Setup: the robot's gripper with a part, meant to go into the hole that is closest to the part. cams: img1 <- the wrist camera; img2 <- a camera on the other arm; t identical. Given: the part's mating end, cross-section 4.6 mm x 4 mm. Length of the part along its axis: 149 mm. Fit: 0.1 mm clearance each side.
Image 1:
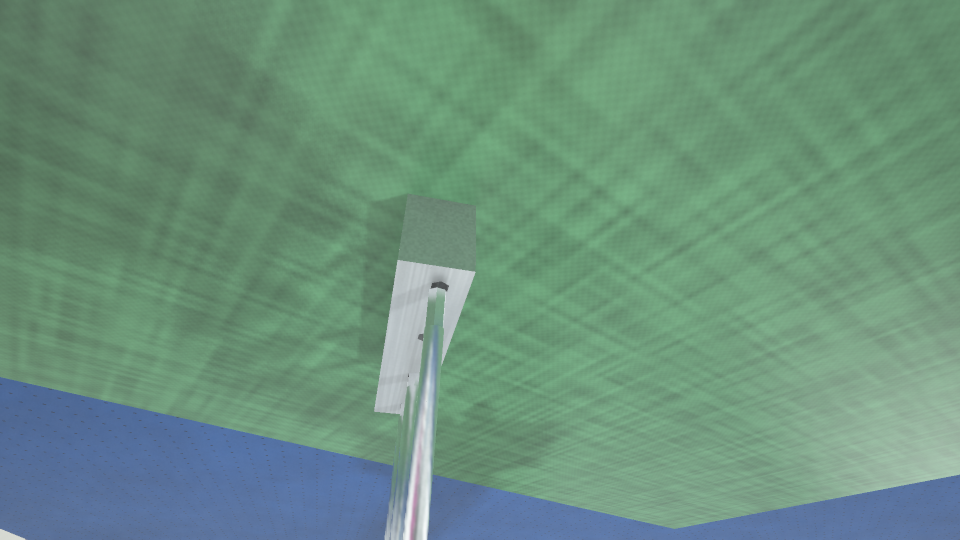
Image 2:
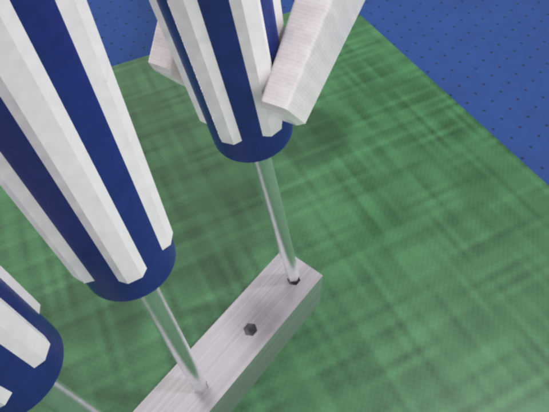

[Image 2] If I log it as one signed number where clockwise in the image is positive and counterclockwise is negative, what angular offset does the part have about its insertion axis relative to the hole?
-11°

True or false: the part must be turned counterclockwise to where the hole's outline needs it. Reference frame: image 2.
False

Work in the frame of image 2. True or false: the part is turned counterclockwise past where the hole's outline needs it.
True

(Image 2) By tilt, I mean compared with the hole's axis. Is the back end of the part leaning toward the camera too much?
Yes

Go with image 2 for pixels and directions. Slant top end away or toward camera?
away

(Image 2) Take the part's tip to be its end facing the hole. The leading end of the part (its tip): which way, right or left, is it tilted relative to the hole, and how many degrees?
Right, 6°
